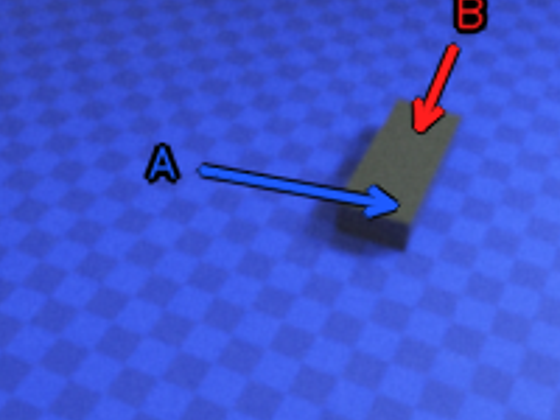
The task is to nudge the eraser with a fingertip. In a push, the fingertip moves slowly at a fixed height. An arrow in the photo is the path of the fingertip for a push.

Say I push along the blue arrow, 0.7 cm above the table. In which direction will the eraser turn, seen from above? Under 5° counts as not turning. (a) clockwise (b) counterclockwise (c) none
b
